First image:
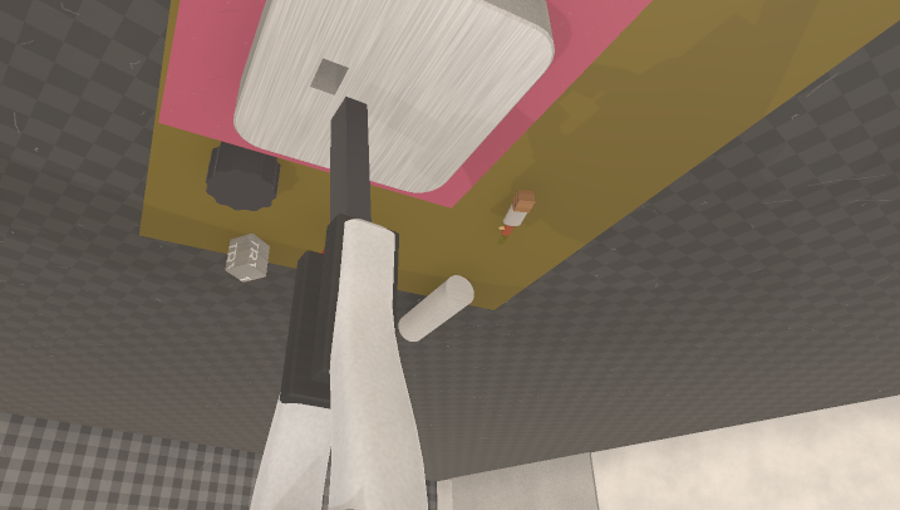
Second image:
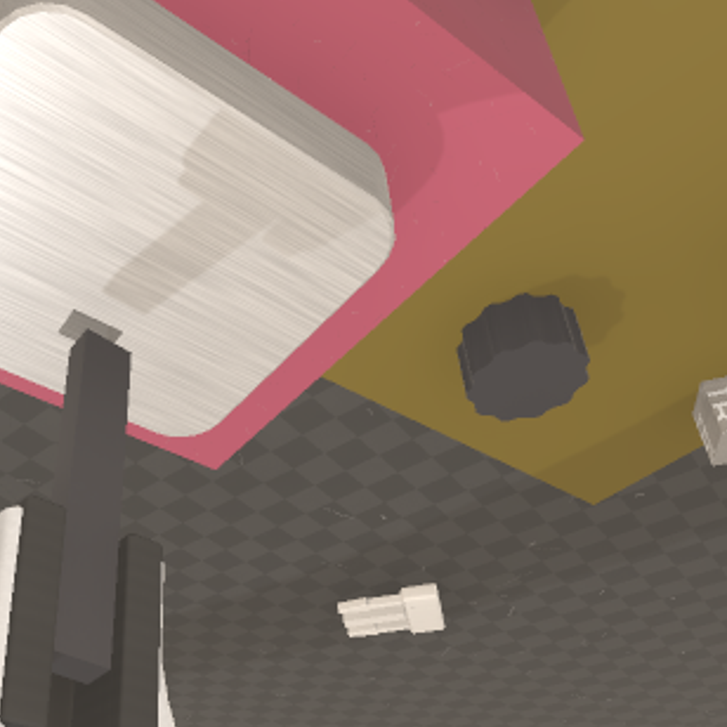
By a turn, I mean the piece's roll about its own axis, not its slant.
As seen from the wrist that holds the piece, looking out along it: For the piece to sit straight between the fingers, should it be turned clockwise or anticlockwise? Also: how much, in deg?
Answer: 0 degrees
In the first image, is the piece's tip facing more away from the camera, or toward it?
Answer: Away
